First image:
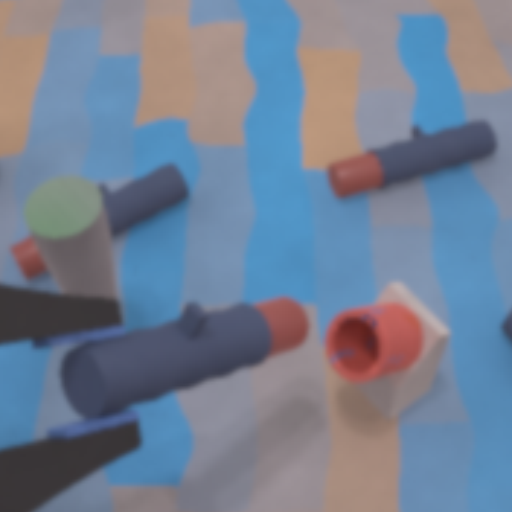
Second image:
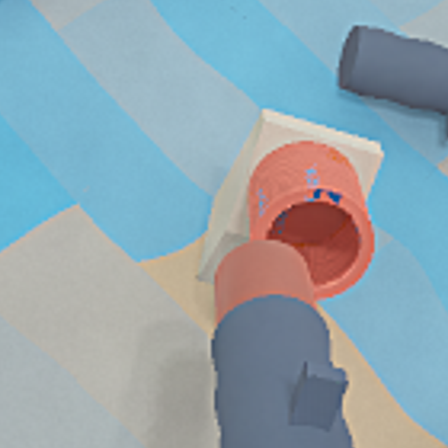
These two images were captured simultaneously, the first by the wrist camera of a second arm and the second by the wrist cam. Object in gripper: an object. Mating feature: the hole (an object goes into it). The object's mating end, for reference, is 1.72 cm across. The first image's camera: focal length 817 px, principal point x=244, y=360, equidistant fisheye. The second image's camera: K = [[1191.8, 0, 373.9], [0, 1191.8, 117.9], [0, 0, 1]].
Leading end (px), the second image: x=261, y=279
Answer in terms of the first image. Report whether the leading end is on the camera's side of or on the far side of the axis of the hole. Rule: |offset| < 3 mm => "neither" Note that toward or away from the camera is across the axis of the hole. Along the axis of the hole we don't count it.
Far side
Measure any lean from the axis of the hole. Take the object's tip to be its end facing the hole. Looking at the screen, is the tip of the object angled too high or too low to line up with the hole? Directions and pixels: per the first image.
Too high
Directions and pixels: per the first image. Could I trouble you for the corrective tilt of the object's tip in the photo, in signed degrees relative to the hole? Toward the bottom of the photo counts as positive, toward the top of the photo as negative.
+4°
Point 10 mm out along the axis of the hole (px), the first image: x=338, y=350
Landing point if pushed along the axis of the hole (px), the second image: x=257, y=217
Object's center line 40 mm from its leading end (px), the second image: x=281, y=420
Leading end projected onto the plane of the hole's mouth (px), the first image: x=334, y=314
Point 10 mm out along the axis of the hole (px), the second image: x=317, y=269
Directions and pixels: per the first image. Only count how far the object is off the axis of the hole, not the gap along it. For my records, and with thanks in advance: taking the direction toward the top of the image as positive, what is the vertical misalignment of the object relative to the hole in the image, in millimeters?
+11.9 mm
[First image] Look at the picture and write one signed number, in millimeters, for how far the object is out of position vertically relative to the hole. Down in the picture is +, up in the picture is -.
-11.9 mm
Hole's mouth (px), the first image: x=354, y=346
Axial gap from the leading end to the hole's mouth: 25.8 mm
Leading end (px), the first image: x=288, y=322
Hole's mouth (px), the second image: x=313, y=245
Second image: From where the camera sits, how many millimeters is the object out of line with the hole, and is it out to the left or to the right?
10.4 mm, to the left
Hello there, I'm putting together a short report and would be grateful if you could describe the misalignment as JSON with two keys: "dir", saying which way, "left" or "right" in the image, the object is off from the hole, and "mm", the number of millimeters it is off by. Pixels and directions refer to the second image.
{"dir": "left", "mm": 10.4}
